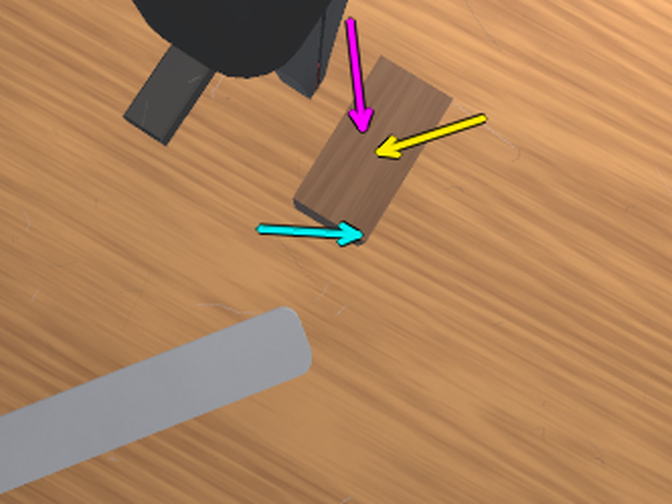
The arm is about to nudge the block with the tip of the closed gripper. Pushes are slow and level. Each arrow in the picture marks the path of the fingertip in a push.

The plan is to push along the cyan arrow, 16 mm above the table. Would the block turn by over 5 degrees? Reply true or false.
true
